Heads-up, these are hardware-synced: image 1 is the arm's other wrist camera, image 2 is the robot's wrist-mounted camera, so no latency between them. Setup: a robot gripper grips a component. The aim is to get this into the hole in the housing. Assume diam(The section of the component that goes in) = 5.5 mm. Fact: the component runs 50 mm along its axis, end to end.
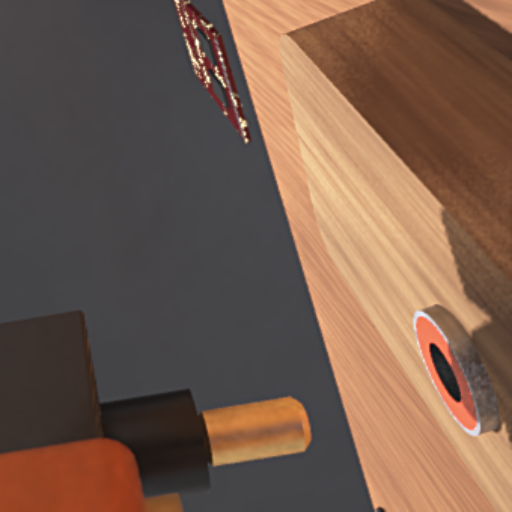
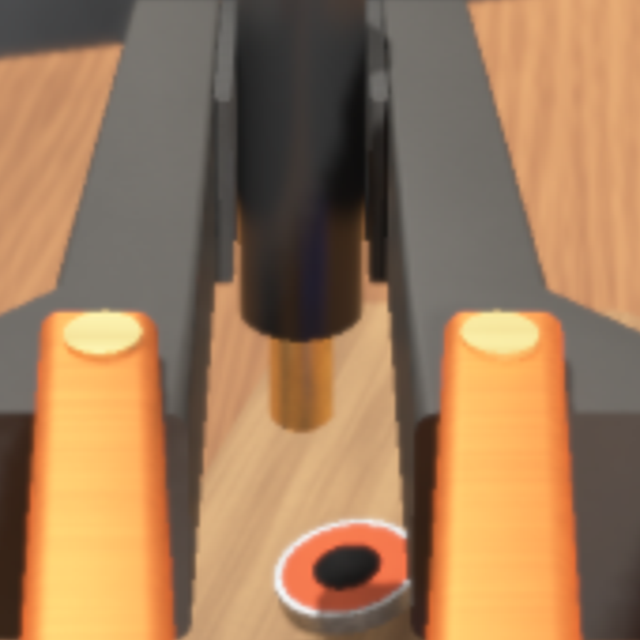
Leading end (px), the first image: x=304, y=422
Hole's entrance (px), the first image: x=445, y=372
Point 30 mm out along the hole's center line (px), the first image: x=159, y=467
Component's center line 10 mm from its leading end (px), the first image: x=208, y=438
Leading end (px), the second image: x=301, y=420
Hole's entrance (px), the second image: x=347, y=566
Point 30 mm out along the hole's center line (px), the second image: x=284, y=271
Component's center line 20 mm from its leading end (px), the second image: x=301, y=213
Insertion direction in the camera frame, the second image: [0.18, 0.92, 0.36]
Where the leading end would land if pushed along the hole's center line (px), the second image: x=330, y=557
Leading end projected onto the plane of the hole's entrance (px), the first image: x=441, y=377
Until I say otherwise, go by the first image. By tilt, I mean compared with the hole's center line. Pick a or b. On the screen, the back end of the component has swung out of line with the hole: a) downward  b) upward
b
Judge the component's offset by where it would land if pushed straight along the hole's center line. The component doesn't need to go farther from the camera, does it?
No, it doesn't.
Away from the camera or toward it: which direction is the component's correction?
Toward the camera.
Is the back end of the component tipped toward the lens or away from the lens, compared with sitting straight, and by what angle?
Toward the lens, 5°
